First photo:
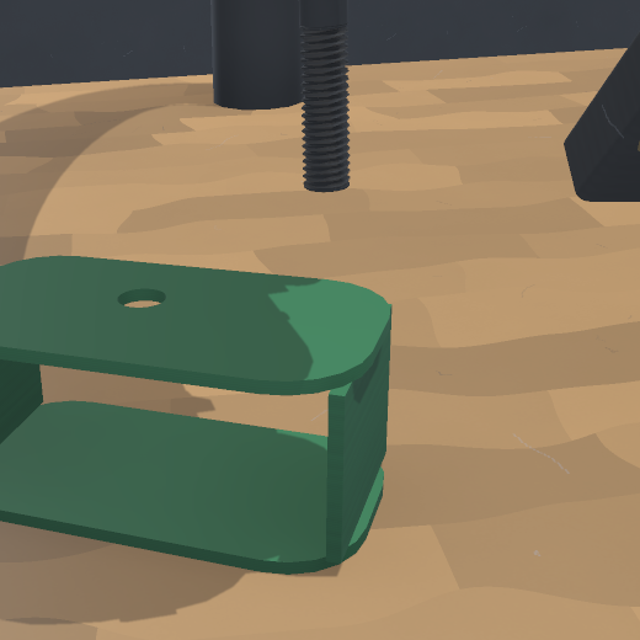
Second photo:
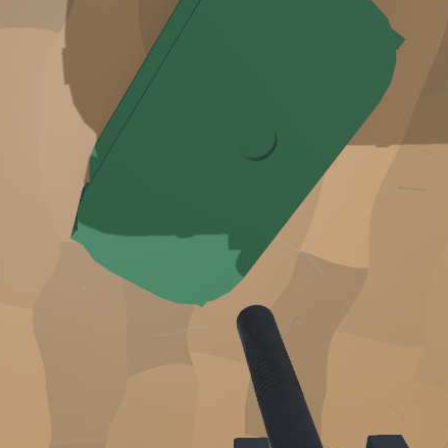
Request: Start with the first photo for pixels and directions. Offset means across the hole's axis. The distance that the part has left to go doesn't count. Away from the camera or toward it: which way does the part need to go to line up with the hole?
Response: toward
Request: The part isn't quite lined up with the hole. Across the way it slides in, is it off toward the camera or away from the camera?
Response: away
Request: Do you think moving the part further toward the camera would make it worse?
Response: No
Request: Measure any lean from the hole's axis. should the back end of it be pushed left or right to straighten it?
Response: right
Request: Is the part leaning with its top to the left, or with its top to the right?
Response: Top to the left
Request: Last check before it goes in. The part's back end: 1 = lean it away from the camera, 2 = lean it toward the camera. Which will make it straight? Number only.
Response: 2
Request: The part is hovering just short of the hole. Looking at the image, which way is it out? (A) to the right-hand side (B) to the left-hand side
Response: A
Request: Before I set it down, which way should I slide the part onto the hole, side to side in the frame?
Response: Left
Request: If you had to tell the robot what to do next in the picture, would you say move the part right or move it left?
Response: I'd say move it left.
